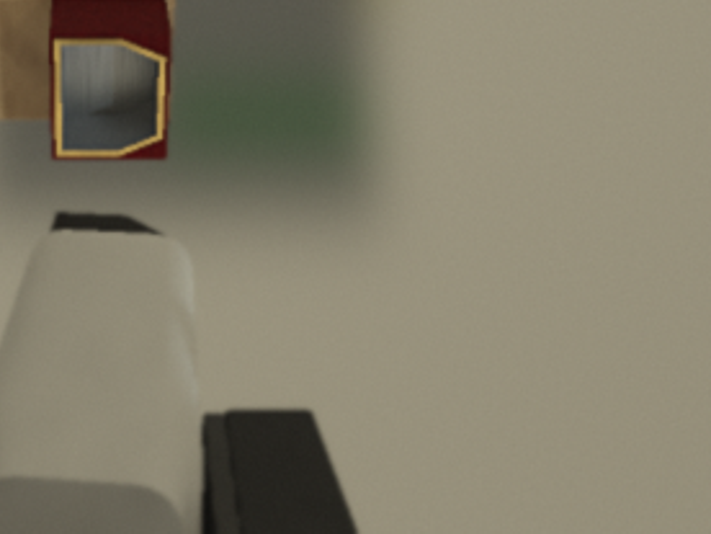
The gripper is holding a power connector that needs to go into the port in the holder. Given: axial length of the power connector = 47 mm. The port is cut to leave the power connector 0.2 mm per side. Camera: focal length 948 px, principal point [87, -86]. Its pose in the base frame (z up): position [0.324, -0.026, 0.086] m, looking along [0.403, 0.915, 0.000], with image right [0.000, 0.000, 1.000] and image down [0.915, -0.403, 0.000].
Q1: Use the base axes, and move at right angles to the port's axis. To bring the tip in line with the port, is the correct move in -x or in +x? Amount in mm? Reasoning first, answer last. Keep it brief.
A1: Move right ≈ 0.3 mm, along [-0.04, 0.00, 1.00]
Move away from the camera ≈ -3.9 mm, along [1.00, 0.00, 0.04]
x: 0.3 × -0.04 + -3.9 × 1.0 = -3.9 mm
Answer: -x, 3.9 mm

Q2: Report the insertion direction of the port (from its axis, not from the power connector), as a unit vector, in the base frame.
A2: [0.00, 1.00, 0.00]

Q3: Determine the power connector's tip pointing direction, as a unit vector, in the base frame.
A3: [0.34, 0.94, 0.09]

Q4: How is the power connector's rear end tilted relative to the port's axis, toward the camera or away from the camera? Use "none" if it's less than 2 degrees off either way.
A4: toward

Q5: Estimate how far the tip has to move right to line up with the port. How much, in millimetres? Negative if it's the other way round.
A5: +0.3

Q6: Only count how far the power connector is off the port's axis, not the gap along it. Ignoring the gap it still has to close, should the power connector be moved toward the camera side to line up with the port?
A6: Yes

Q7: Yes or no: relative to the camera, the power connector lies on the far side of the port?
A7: Yes

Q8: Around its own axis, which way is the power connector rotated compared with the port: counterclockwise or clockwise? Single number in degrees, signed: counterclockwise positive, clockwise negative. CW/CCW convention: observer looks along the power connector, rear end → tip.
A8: 0

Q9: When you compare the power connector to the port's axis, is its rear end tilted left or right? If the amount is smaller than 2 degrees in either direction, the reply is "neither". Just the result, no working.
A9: left

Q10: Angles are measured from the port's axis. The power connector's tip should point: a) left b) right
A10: a
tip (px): [114, 289]
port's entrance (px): [109, 99]
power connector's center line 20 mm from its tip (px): [102, 385]
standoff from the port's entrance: 32.5 mm
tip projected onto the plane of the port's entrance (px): [108, 121]
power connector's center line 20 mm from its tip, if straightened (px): [119, 446]
